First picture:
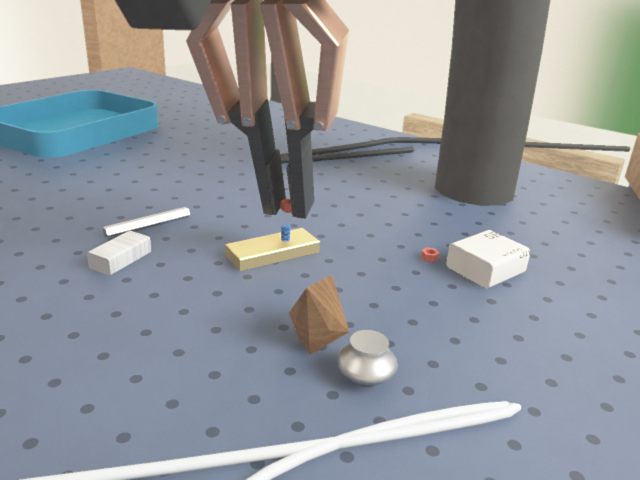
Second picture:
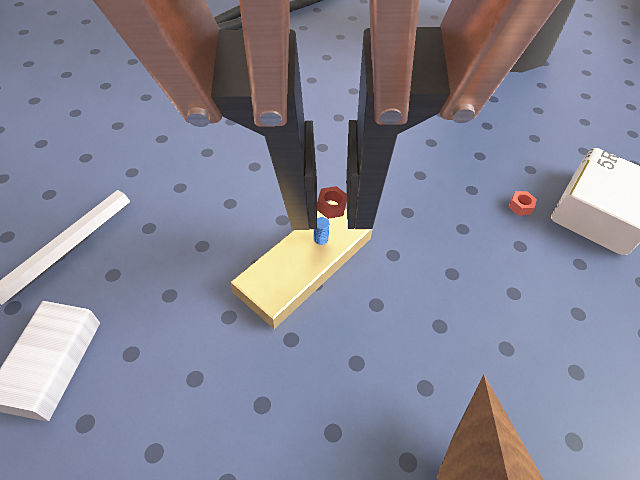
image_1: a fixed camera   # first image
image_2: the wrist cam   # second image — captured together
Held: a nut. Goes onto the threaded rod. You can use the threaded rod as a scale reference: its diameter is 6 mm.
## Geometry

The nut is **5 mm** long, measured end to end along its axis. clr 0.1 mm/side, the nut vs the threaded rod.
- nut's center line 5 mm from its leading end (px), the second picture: (333, 197)
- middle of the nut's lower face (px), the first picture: (289, 209)
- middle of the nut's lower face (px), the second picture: (331, 207)
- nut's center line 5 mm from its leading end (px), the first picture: (289, 202)
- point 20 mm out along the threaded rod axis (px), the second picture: (324, 185)

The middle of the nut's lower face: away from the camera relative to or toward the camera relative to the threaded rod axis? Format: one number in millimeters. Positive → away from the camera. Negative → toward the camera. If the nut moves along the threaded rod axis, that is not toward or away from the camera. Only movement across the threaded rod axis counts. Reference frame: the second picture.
-2.9

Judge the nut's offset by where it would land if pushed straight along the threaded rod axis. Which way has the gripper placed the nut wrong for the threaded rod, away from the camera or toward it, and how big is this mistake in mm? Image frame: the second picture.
Toward the camera, 2.9 mm.
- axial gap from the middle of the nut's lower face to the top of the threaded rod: 12.3 mm
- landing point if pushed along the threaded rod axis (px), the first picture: (288, 227)
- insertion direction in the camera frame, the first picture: [-0.05, 0.90, 0.44]
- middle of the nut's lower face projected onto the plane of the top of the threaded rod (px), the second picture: (329, 229)
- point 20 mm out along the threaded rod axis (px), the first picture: (286, 195)
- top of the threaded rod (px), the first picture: (286, 225)
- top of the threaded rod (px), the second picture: (321, 222)
